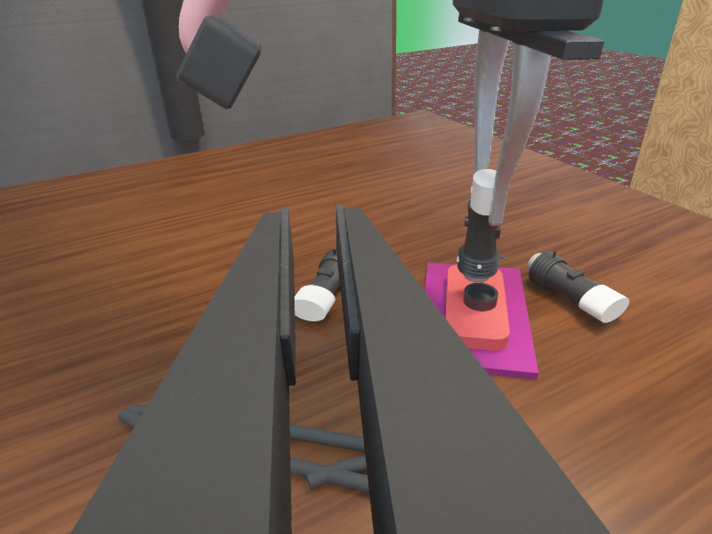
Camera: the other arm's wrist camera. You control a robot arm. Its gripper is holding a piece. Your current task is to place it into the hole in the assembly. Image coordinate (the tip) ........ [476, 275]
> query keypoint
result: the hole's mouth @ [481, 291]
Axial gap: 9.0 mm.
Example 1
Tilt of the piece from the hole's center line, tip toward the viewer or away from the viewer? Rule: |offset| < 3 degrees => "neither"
neither
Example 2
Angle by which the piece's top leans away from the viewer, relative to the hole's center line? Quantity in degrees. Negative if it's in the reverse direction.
-1
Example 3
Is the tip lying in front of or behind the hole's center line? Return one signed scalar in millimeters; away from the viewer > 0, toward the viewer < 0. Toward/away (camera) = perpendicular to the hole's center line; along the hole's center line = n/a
2.5
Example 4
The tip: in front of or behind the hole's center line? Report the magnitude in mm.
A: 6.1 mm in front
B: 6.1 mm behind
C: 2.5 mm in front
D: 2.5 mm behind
D
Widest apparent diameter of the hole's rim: 28 px
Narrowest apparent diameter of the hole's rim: 15 px
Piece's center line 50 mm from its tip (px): [486, 195]
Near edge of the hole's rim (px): [480, 299]
